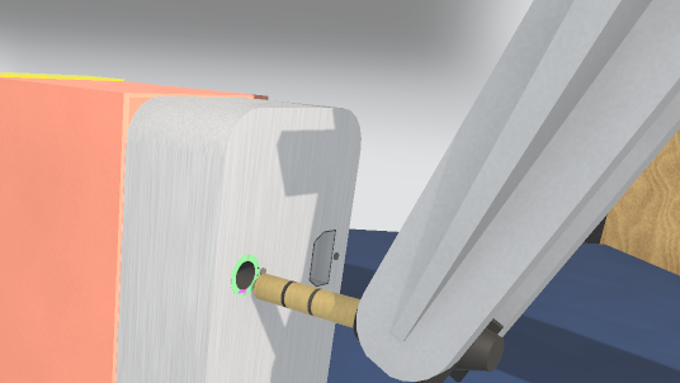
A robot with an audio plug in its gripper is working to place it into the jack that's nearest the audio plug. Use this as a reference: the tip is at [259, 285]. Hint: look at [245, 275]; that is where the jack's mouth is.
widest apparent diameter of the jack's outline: 30 px
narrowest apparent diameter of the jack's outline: 18 px
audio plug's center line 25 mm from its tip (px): [347, 311]
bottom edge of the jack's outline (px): [240, 289]
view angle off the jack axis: 53°

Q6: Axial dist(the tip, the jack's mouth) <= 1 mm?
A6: yes
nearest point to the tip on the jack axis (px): [247, 276]
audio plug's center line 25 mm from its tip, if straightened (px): [348, 312]
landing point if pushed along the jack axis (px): [257, 285]

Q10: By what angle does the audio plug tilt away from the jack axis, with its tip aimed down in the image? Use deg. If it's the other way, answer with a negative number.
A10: 1

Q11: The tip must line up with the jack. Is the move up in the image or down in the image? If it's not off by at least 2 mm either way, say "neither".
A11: neither

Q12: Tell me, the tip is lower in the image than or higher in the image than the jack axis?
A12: lower

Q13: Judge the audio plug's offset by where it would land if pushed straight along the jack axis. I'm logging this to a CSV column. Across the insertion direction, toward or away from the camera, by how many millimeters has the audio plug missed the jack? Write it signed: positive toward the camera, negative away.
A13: -5.8

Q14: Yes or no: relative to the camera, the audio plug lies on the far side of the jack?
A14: Yes
